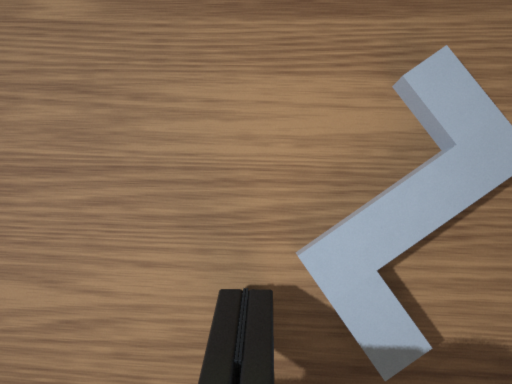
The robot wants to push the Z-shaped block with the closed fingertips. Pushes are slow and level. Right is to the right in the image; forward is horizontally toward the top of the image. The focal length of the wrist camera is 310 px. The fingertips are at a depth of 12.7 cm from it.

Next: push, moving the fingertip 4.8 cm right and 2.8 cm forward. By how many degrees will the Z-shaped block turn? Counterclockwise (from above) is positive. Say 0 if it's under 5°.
0

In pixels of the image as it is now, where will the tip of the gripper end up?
(364, 238)

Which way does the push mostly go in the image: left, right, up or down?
right

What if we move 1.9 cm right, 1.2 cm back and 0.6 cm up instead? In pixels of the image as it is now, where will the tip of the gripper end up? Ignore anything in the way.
(295, 341)

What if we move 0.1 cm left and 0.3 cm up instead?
(243, 307)
